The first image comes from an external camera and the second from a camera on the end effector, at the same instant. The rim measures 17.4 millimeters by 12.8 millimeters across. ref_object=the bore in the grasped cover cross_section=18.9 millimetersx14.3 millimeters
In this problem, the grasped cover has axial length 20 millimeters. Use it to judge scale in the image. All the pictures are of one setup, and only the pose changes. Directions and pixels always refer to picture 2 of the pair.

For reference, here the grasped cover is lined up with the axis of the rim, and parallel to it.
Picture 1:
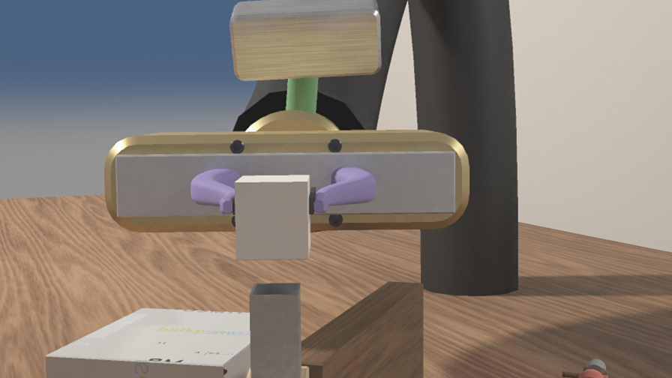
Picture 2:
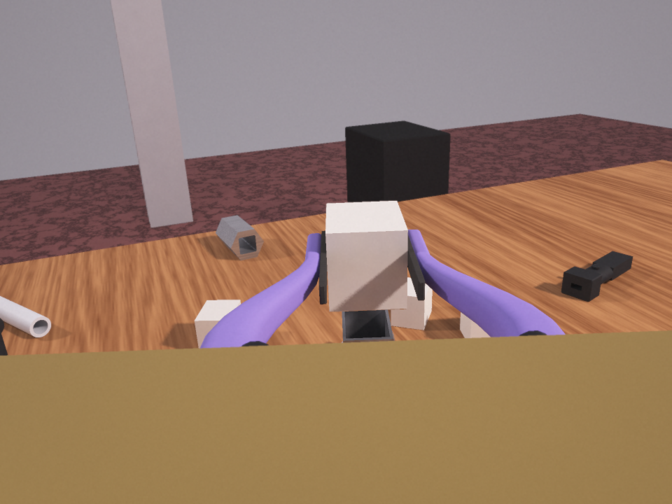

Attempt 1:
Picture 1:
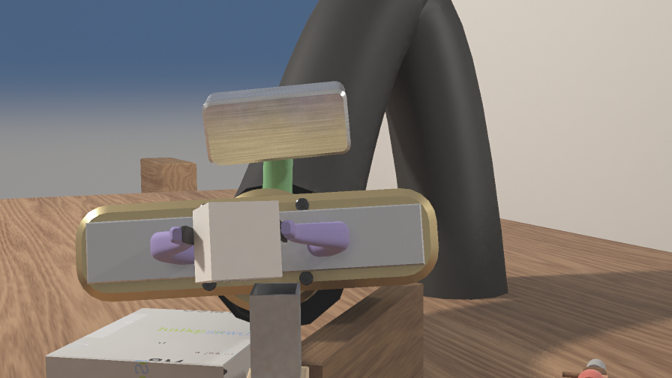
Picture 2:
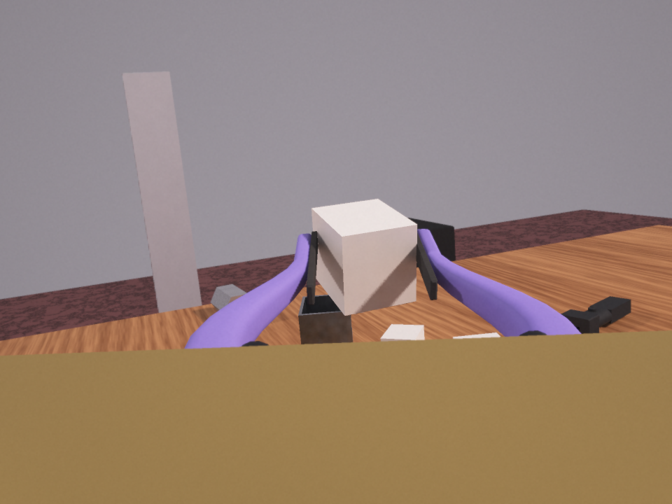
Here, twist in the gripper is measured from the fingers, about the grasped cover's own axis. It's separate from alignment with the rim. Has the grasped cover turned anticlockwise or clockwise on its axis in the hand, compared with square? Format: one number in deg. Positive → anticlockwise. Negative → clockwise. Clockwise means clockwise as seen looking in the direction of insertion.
19
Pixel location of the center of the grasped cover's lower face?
[363, 290]
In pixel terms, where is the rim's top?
[325, 303]
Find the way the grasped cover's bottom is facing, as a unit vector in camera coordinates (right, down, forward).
[0.04, 0.92, 0.38]

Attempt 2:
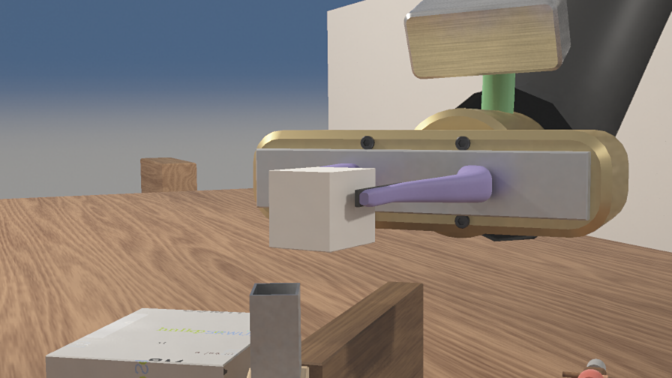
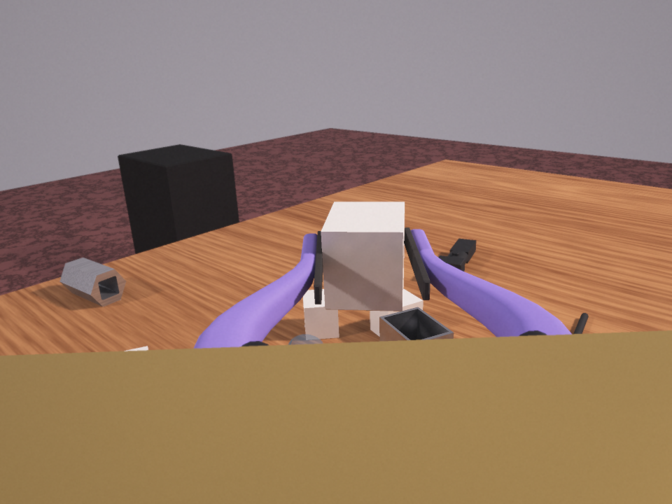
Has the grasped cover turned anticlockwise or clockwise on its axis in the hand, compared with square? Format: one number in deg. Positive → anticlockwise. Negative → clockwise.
-8
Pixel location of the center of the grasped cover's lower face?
[367, 290]
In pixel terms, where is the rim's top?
[415, 324]
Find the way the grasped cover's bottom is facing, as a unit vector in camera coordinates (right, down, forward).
[0.04, 0.92, 0.38]

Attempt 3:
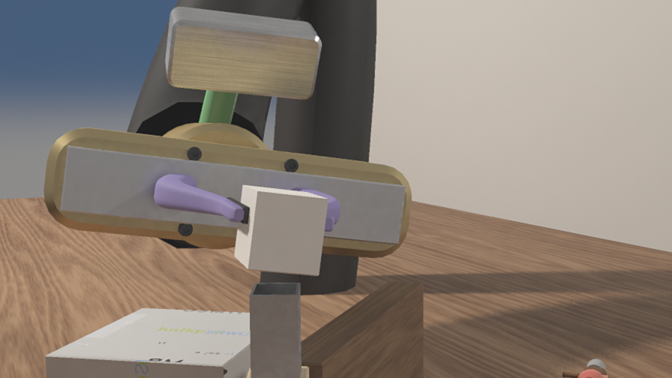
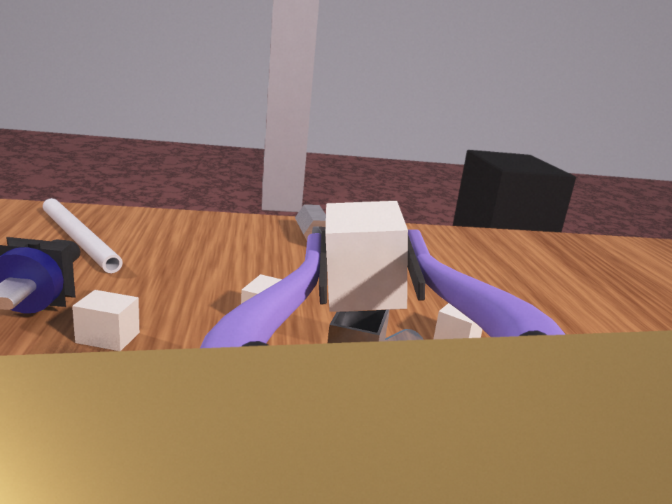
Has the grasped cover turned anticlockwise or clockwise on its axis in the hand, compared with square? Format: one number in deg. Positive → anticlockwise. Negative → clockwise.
0
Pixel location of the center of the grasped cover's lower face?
[365, 290]
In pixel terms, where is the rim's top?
[361, 314]
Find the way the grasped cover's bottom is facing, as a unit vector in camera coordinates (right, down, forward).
[0.04, 0.92, 0.38]

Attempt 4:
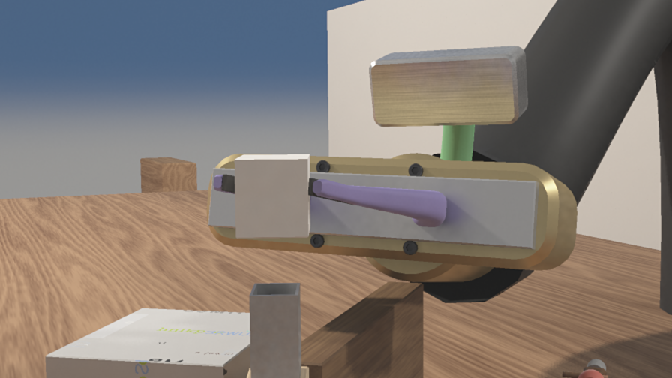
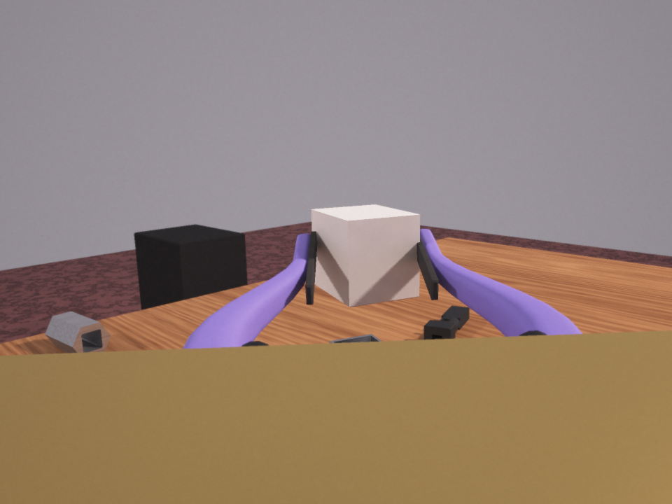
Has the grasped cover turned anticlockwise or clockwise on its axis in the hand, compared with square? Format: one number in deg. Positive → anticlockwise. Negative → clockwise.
23
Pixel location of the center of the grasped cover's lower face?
[363, 290]
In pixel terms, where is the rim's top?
[364, 348]
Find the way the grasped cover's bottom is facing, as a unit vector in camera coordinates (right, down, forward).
[0.02, 0.98, 0.21]

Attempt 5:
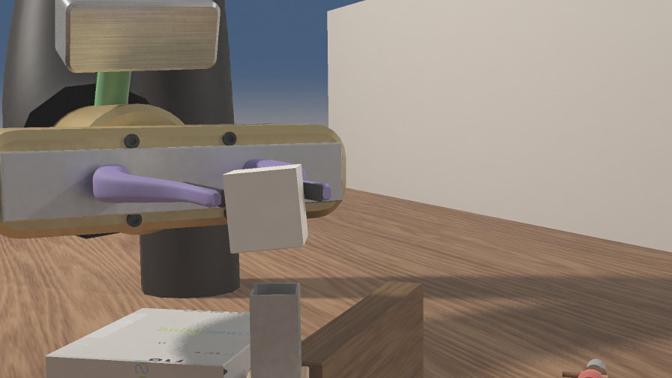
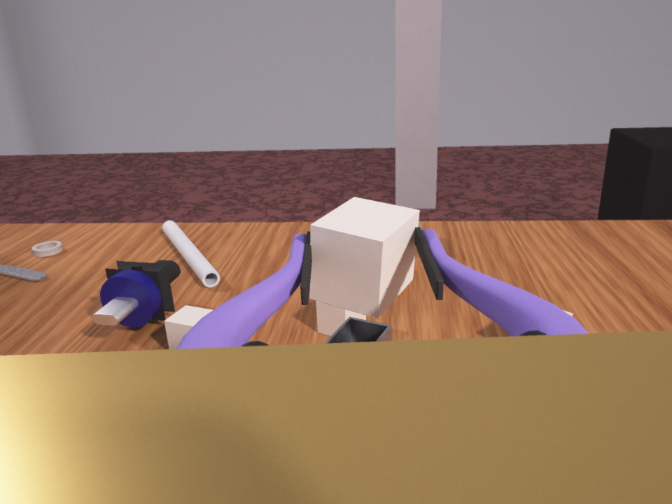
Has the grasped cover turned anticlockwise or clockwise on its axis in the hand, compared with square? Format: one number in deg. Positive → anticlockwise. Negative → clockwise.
-29
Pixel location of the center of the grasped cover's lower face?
[363, 289]
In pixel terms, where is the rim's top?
[357, 335]
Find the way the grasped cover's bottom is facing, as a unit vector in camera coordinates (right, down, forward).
[-0.03, 0.90, 0.43]
